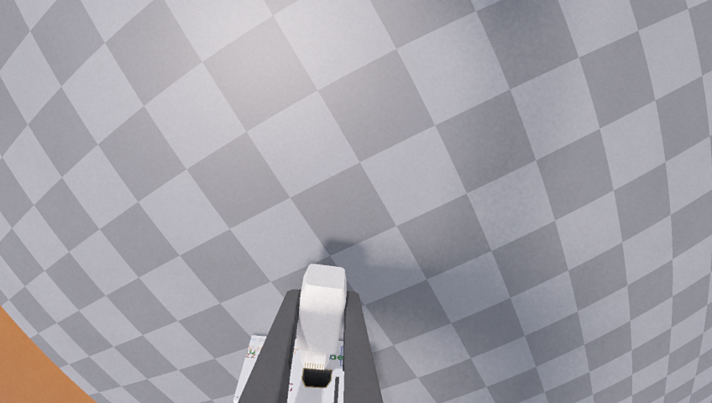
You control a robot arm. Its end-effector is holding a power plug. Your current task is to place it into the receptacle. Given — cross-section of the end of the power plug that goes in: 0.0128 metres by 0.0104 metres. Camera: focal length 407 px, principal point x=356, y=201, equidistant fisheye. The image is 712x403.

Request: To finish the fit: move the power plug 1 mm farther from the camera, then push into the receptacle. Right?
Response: No. That move goes the wrong way. Tilt the power plug's tail end 7° left, pivoting on its tip. Move the power plug 1 mm closer to the camera. Then push it straight in.

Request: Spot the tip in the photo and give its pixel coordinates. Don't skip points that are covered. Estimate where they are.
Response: x=314, y=360

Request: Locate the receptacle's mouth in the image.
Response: x=316, y=378

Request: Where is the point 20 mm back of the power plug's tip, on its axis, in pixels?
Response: x=318, y=330

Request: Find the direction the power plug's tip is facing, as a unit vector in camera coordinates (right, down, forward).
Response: [-0.15, 0.88, 0.45]

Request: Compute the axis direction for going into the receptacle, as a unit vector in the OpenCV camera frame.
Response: [-0.03, 0.89, 0.45]

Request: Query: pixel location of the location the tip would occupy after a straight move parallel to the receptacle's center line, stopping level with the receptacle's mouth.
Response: x=315, y=377

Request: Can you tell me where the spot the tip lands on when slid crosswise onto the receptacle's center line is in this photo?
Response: x=315, y=361
